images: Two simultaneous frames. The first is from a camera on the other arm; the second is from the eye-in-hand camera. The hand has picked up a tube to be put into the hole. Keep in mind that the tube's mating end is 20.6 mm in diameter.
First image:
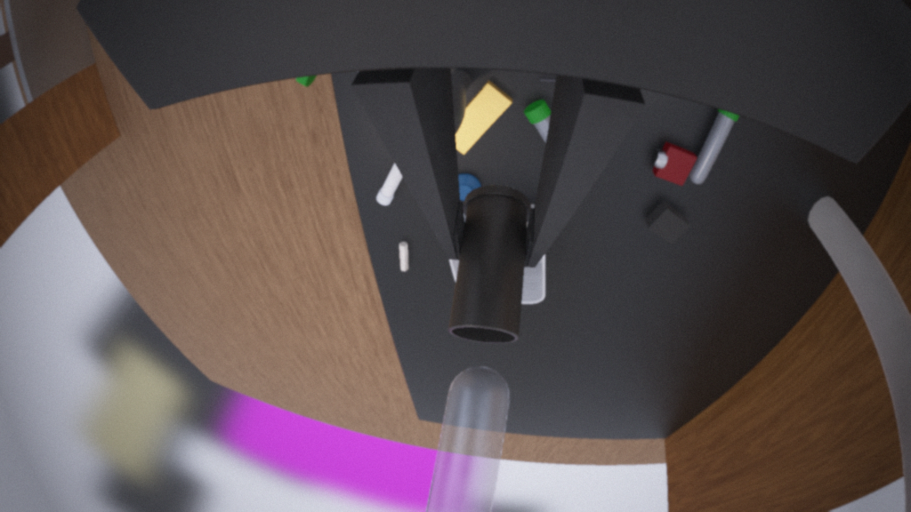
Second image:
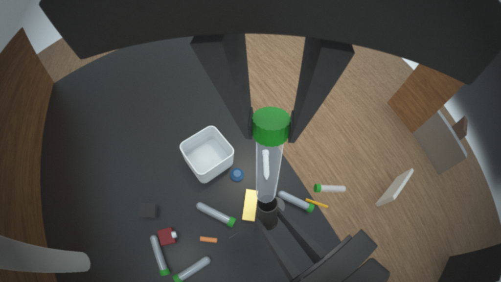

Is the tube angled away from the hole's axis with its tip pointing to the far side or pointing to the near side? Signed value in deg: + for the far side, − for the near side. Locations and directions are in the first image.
4
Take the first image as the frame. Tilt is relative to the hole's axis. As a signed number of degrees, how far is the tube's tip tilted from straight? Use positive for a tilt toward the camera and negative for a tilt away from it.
-4°
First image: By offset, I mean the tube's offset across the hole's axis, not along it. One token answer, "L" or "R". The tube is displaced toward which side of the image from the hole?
R
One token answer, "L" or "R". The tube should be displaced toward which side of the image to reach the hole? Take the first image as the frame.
L
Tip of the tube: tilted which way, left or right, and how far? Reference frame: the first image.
2° to the right
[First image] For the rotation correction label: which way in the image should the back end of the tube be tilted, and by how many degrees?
Right, 2°
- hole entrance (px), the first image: (483, 335)
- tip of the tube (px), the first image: (483, 367)
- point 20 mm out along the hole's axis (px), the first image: (475, 392)
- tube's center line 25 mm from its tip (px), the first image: (471, 438)
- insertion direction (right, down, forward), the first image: [0.14, -0.89, 0.42]
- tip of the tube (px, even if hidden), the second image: (265, 197)
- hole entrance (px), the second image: (267, 202)
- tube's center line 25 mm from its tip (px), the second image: (266, 185)
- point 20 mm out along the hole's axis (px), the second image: (267, 193)
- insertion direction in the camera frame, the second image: [0.08, 0.74, 0.67]
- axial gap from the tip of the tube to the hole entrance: 11.0 mm
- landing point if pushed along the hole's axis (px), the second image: (265, 202)
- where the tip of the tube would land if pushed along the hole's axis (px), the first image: (487, 337)
